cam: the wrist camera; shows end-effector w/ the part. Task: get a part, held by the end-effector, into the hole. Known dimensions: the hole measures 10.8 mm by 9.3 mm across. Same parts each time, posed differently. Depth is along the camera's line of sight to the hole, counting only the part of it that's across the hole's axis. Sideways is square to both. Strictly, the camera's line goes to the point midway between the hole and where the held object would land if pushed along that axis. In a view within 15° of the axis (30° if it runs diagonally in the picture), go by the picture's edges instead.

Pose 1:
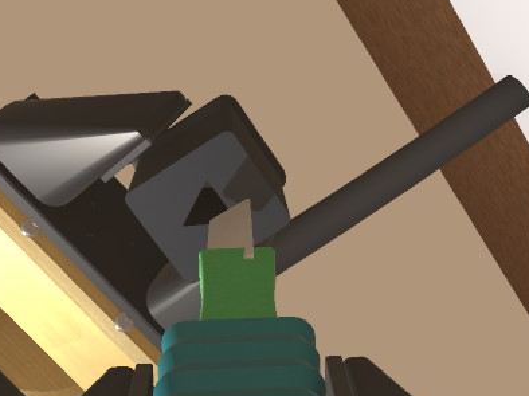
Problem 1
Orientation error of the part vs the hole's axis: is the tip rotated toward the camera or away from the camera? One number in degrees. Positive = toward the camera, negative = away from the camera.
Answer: +1
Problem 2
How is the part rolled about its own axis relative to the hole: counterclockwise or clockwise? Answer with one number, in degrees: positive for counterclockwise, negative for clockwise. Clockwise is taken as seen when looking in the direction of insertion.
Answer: -32

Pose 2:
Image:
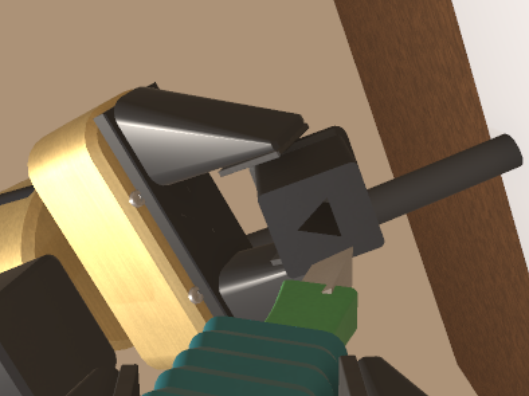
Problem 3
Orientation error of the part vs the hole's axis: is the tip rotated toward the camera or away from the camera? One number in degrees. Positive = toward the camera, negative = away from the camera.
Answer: -16
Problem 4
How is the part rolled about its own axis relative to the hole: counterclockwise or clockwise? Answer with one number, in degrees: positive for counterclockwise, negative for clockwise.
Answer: -20

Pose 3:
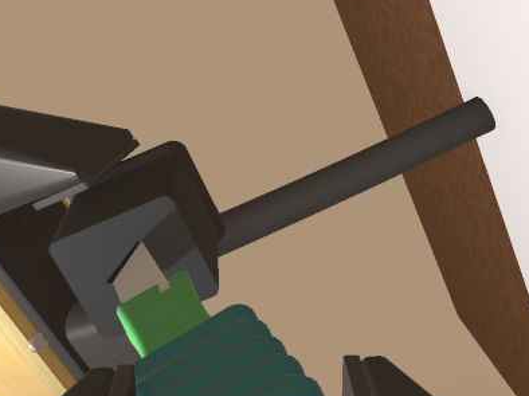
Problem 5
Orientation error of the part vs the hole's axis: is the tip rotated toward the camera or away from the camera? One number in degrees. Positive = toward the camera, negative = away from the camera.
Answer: -16
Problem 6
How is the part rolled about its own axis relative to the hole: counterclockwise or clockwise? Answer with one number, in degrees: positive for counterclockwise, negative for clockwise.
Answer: -3

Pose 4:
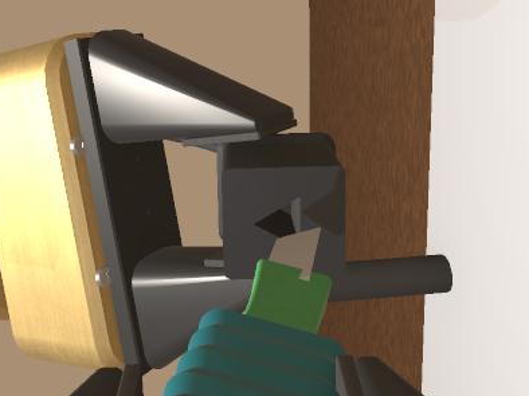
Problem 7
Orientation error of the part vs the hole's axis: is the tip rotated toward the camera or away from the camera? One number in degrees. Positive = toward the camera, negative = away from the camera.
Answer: -3
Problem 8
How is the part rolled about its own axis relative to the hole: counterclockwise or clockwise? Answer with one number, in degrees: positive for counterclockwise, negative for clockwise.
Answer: -12

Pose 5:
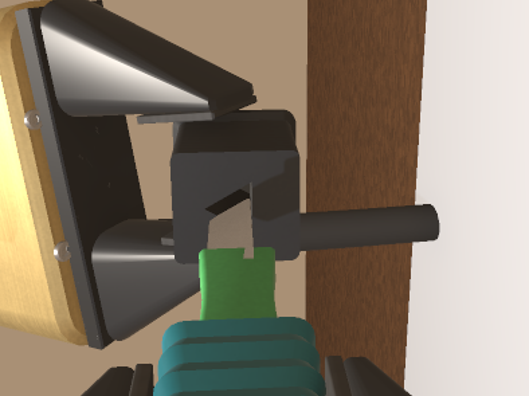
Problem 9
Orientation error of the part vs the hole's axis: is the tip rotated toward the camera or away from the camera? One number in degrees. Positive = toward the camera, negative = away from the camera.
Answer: 0
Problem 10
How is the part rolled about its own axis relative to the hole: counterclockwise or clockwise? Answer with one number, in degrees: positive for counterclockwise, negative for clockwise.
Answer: 0

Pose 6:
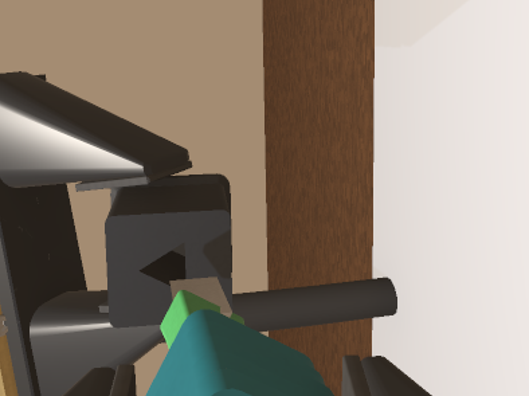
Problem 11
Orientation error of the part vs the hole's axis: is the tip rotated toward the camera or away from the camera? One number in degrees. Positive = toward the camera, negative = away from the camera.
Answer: -8
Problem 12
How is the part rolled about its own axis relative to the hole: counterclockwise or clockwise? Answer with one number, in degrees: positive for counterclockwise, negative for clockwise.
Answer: -31

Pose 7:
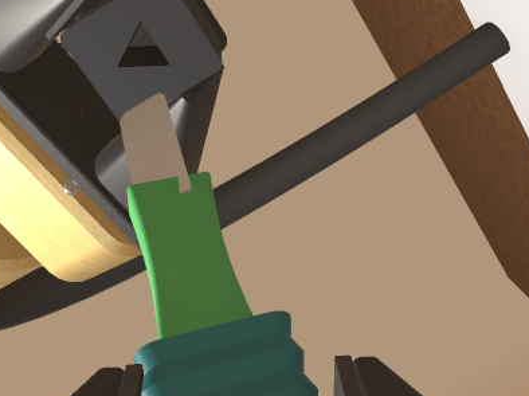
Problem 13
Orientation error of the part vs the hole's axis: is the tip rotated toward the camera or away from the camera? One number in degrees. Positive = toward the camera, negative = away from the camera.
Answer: +17
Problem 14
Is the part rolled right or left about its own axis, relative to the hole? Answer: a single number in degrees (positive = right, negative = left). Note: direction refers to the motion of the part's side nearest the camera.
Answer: +31

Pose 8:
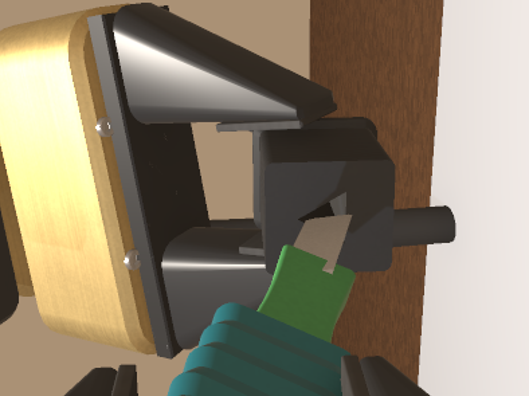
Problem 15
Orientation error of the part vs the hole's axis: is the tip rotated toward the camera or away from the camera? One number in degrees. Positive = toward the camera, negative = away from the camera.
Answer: -8
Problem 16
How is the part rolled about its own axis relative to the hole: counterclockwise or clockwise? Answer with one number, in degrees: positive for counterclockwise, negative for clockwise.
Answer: -17
